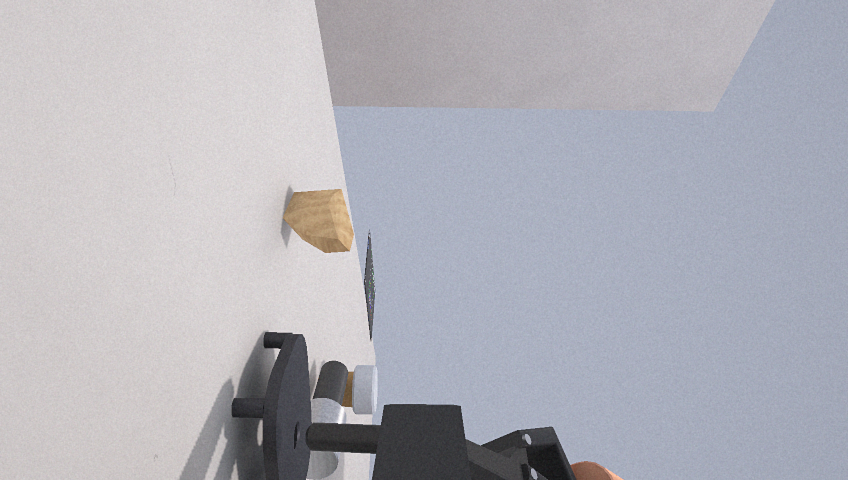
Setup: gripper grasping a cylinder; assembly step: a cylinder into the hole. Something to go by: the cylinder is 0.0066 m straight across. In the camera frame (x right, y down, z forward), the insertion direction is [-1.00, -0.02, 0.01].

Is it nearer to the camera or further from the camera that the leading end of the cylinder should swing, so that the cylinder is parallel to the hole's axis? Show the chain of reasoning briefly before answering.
If it were straight, the cylinder would be seen about 80° from end-on
It's seen about 67° from end-on
Its rear end leans 80 - 67 = 13° nearer to the camera, so its leading end points further from the camera
Answer: Nearer
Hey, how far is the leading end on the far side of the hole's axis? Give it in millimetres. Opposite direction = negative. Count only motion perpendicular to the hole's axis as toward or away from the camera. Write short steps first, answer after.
Leading end at (309, 436), hole at (296, 436)
Gap along the axis ≈ 9.9 mm
Pushed straight in, it lands at (267, 435)
Its miss has a component of 28.8 px nearer to the camera
Scale that way ≈ 0.77 px/mm
Offset = 28.8 / 0.77 = 37.4 mm
Answer: -37.4
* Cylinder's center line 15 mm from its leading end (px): (368, 438)
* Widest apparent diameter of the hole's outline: 27 px
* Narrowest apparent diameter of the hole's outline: 5 px
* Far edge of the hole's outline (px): (299, 436)
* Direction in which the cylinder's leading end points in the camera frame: [-0.97, 0.03, 0.24]
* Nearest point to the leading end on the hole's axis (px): (330, 437)
